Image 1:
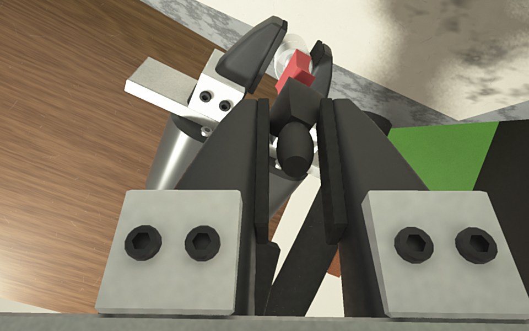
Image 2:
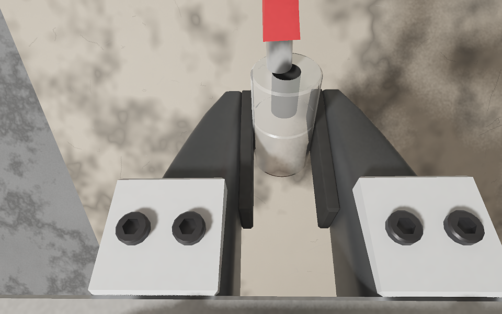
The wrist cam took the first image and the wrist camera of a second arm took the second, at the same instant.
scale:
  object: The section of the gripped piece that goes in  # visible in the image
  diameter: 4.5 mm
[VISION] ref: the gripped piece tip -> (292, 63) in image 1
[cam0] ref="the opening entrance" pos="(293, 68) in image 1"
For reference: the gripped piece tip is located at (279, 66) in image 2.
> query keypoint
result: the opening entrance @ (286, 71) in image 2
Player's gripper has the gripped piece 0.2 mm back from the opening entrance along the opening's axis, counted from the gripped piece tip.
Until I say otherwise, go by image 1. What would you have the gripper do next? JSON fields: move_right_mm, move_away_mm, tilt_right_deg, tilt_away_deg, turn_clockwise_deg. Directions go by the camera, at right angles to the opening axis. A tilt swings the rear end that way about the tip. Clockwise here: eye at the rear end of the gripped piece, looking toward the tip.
{"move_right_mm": 0.2, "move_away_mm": 1.7, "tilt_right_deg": 2, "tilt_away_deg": 0, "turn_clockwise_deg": 0}
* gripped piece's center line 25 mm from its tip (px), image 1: (293, 91)
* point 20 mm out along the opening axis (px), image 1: (297, 89)
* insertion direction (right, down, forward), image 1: [0.02, -0.56, 0.83]
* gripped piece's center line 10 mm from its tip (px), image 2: (279, 10)
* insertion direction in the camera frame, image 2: [0.04, 0.63, 0.78]
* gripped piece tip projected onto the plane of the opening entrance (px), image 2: (279, 67)
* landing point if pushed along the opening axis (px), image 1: (292, 63)
